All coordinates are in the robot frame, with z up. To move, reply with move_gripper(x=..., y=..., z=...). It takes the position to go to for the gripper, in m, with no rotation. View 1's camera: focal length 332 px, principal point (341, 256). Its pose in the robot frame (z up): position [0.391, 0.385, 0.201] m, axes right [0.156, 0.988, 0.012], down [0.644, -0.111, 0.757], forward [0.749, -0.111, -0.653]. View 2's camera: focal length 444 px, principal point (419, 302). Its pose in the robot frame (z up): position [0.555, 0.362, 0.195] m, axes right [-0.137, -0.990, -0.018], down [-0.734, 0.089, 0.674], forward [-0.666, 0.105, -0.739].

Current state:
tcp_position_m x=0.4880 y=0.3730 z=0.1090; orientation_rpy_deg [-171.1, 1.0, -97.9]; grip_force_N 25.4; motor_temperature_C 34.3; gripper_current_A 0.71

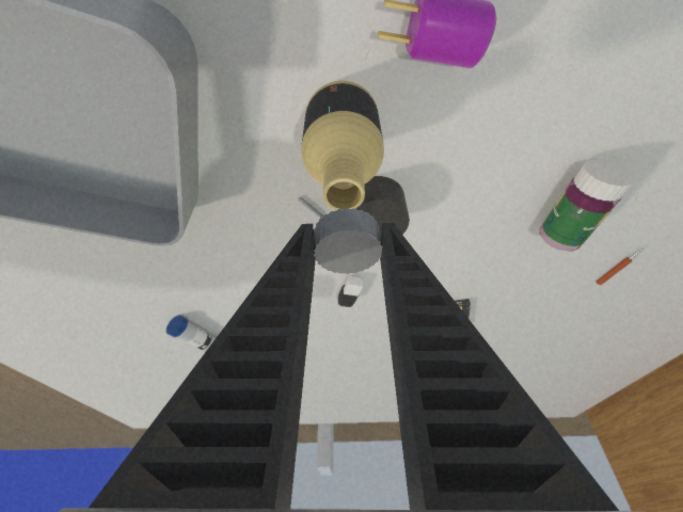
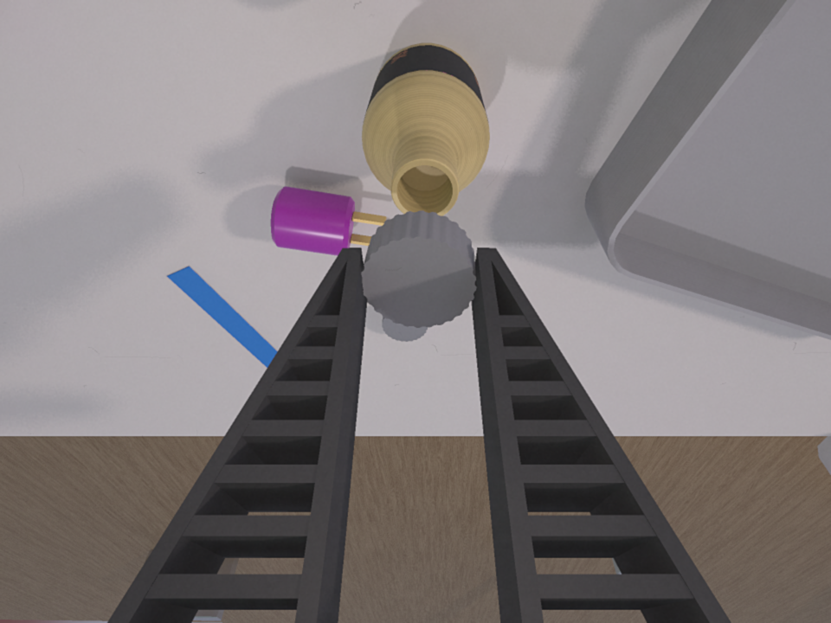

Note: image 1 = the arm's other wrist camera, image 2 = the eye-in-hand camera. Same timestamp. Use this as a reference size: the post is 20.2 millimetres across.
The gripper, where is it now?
x=0.4880 y=0.3730 z=0.1090
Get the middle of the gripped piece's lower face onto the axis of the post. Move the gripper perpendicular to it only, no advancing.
move_gripper(x=0.4913, y=0.3718, z=0.1090)
